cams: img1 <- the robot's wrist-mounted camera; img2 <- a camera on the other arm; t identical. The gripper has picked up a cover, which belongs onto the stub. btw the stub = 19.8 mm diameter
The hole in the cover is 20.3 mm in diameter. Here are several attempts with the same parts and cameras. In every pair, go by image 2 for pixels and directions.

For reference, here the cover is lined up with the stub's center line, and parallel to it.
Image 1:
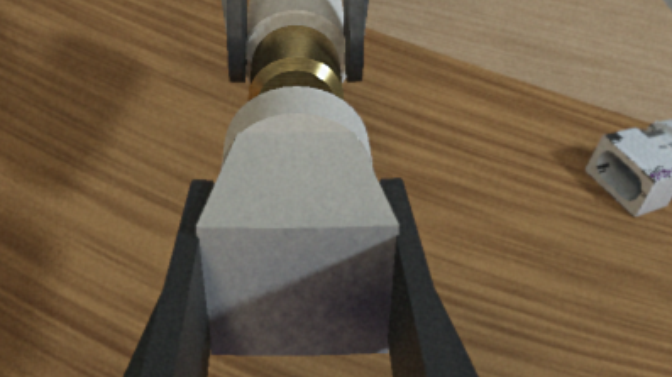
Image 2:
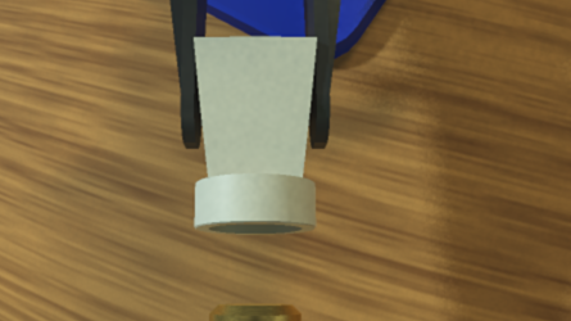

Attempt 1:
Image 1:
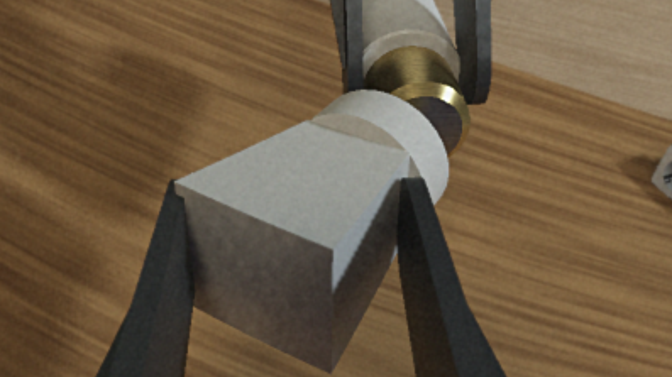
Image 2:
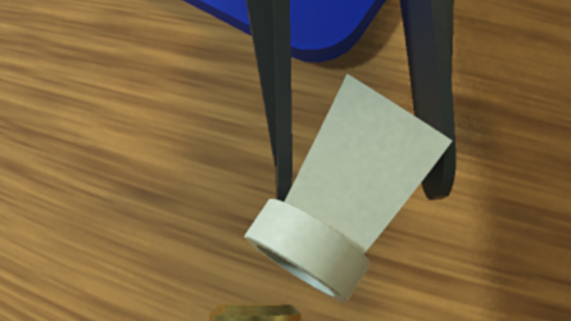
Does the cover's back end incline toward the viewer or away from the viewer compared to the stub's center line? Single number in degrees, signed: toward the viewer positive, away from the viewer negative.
-2
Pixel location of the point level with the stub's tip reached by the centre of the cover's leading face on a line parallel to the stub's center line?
(294,304)
